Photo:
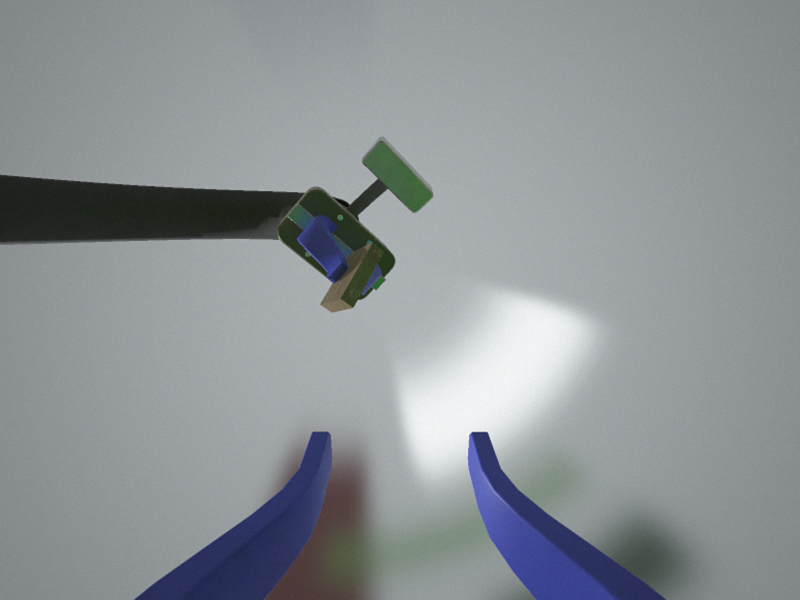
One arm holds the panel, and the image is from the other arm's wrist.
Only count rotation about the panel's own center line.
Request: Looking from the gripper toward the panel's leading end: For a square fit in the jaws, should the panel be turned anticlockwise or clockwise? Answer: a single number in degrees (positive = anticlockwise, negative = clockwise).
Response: 3
